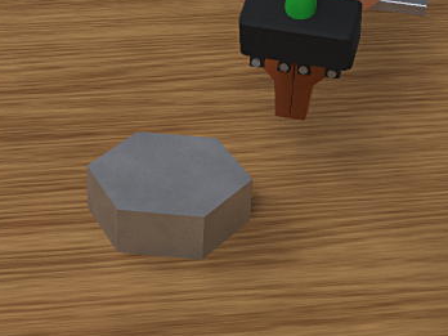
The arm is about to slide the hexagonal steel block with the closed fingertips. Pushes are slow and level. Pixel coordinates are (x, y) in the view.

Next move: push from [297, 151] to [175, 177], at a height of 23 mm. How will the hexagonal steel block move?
It slides along with almost no turn.
